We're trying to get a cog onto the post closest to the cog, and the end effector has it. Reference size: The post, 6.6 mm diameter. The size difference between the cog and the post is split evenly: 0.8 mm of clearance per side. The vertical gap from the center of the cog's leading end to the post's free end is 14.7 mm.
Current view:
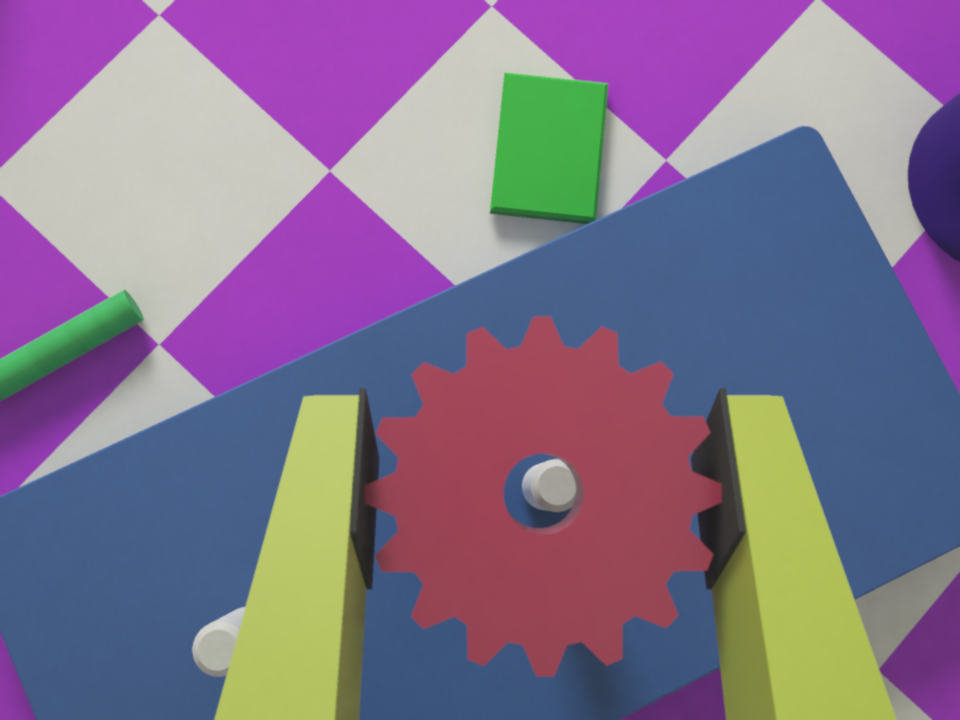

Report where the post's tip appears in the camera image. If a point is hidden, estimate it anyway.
(557, 485)
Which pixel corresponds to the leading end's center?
(538, 490)
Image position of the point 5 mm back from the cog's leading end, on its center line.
(541, 492)
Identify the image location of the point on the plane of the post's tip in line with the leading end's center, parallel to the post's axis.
(529, 491)
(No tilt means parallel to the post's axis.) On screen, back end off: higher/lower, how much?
Lower, 2°
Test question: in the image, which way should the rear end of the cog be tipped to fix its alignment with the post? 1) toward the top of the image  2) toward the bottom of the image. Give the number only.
1
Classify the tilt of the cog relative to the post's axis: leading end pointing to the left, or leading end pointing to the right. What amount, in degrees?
2° right
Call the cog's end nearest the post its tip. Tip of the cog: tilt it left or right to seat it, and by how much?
Left by 2°
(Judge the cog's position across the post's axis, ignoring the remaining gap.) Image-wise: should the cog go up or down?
Up
